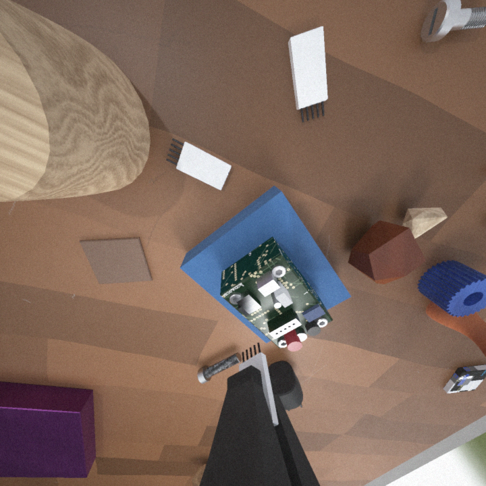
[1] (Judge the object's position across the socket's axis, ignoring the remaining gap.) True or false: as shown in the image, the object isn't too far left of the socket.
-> False
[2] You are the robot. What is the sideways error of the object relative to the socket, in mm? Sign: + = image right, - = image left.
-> -19.0 mm
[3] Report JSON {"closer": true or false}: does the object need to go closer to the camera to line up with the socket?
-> {"closer": true}
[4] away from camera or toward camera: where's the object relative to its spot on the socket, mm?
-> away from camera, 6.2 mm
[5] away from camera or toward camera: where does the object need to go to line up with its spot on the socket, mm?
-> toward camera, 6.2 mm
